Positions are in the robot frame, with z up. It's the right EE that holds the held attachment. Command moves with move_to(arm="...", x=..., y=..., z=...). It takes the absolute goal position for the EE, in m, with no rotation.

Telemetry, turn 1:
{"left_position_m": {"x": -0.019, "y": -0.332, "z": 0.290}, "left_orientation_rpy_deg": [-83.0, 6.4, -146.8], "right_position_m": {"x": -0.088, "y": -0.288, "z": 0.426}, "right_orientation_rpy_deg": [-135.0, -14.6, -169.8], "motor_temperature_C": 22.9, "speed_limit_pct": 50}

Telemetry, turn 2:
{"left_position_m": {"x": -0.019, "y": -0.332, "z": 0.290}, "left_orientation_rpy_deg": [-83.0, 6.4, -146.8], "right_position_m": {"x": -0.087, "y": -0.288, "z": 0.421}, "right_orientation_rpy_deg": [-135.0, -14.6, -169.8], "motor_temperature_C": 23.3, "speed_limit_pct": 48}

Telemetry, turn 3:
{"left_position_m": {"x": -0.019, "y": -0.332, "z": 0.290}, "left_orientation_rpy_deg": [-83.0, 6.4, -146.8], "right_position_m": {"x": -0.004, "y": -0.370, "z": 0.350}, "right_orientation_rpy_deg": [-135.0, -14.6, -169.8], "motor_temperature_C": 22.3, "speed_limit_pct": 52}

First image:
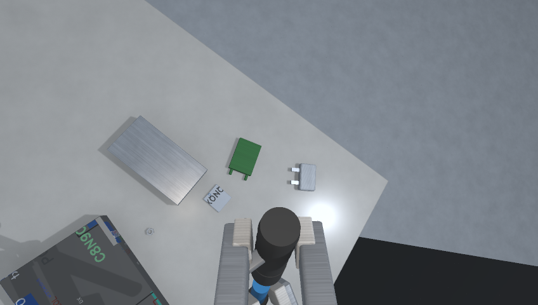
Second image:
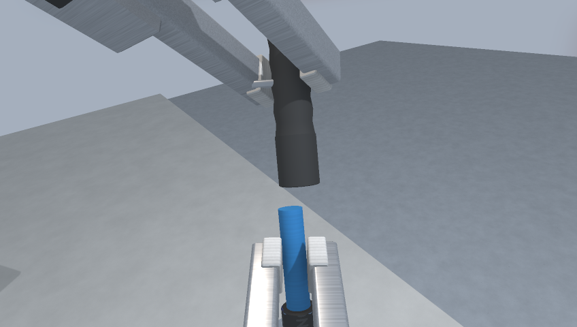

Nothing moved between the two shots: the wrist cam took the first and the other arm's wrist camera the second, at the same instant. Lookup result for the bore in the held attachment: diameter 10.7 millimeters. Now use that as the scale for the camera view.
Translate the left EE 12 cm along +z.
move_to(arm="left", x=-0.019, y=-0.332, z=0.410)
